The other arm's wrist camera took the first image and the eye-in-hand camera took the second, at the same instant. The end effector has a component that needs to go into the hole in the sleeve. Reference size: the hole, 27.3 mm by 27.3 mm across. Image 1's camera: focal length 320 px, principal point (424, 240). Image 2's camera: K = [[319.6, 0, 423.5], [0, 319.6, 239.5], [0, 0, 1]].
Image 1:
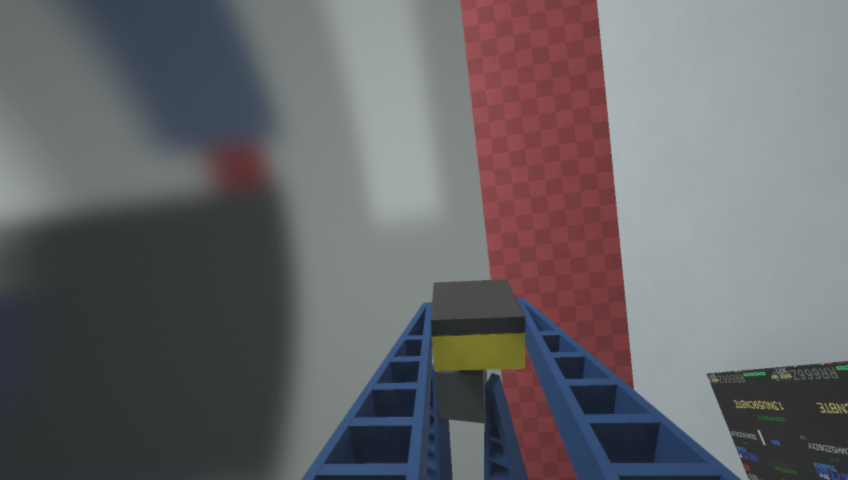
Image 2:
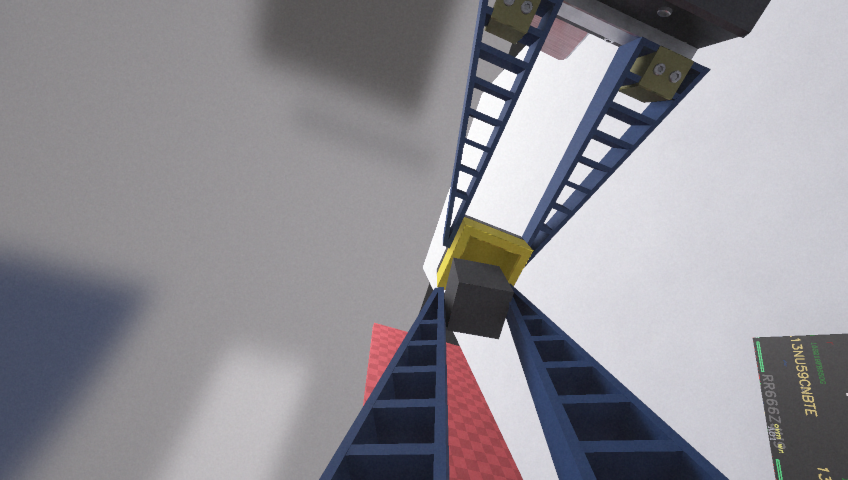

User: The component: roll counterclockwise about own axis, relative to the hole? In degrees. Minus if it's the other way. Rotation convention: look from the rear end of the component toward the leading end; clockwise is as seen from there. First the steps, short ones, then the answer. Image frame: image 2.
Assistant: Across its leading end, its midline runs from (448, 278) to (493, 286)
Matched to the hole, that would run from (449, 275) to (491, 290)
So it's rolled about 10° counterclockwise
Answer: 10
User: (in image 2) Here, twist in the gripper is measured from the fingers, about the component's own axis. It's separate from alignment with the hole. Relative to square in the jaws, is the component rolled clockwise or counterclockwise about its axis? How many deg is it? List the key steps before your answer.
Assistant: Across its leading end, its midline runs from (448, 278) to (493, 286)
Square in the fingers, that would run from (447, 284) to (493, 281)
So it's rolled about 16° clockwise
Answer: 16° clockwise
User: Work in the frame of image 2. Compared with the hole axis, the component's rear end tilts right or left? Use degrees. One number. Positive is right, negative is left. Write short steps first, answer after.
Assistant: Leading end at (470, 282)
20 mm back along its center line: (476, 303)
If it were straight, that would be at (475, 303)
The difference has a component of 1.3 px right
At about 2.33 px/mm, that's 1.3 / 2.33 = 0.6 mm
Its rear end leans asin(0.6 / 20) = 2° that way, so its leading end points left
Answer: 2
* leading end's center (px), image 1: (461, 359)
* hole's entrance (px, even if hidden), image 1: (475, 344)
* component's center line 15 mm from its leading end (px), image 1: (463, 384)
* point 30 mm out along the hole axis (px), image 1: (477, 396)
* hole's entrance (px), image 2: (484, 269)
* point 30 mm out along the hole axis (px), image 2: (494, 297)
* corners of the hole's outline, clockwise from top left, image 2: (470, 237), (519, 256), (496, 299), (449, 282)
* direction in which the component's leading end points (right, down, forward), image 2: [0.00, -0.31, 0.95]
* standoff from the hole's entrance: 11.4 mm
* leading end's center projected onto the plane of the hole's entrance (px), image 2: (468, 273)
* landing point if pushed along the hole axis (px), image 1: (460, 339)
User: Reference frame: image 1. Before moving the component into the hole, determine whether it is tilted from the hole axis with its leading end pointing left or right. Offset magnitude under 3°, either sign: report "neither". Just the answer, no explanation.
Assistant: neither
